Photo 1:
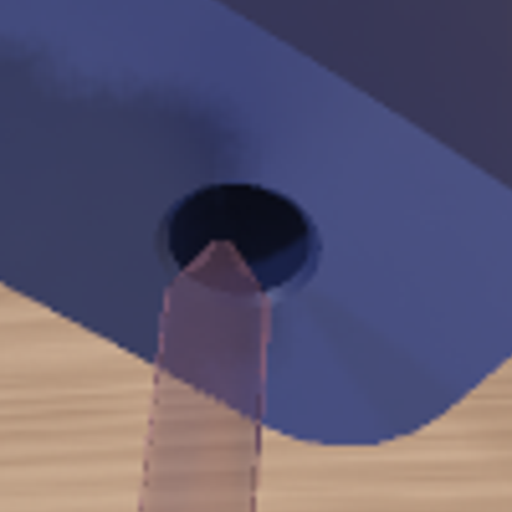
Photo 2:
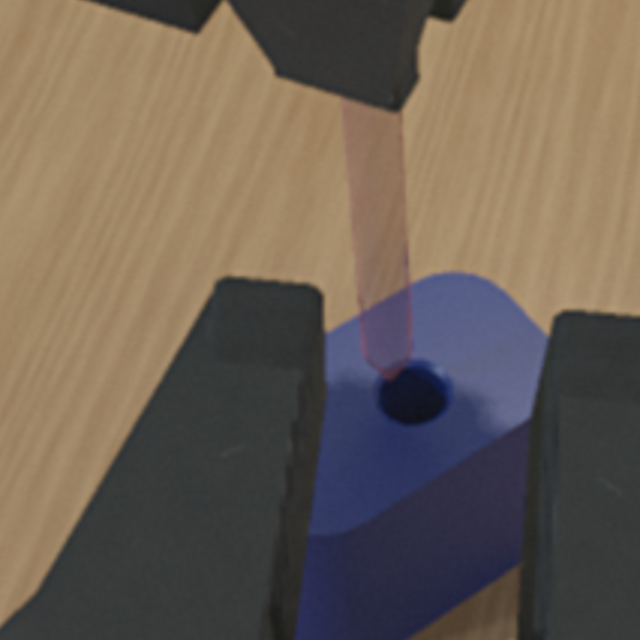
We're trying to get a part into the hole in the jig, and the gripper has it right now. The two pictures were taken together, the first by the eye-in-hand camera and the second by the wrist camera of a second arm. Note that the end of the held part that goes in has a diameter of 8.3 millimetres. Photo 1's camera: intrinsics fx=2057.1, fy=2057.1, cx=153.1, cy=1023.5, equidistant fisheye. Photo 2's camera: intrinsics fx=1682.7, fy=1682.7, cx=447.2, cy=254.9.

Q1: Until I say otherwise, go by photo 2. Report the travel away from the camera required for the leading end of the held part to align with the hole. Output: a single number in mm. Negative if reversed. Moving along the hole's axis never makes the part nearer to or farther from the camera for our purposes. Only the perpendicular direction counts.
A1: 0

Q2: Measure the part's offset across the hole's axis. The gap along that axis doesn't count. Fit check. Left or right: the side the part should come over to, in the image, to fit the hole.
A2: Right

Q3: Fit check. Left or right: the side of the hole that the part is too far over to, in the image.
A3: Left

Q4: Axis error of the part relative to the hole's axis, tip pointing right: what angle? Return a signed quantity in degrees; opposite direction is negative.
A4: 0

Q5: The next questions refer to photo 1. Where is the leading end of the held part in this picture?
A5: (222, 249)

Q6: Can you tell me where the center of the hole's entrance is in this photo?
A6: (238, 247)

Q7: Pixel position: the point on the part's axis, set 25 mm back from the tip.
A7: (201, 460)

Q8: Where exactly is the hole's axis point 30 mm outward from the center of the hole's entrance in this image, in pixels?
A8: (216, 496)

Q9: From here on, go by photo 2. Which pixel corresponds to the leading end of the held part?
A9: (389, 374)

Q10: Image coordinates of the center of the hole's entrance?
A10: (413, 392)

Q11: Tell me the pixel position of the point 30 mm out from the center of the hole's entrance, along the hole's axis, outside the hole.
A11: (408, 286)

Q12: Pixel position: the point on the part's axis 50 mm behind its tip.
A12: (376, 179)

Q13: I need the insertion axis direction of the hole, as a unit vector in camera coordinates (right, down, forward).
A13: [0.01, 0.62, 0.79]

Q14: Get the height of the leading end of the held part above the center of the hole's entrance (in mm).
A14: 5 mm

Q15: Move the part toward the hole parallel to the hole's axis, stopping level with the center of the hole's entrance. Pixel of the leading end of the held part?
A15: (390, 391)

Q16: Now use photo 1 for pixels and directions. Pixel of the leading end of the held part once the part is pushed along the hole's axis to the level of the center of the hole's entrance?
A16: (226, 211)

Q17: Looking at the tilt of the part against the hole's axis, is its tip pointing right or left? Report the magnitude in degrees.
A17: 0°
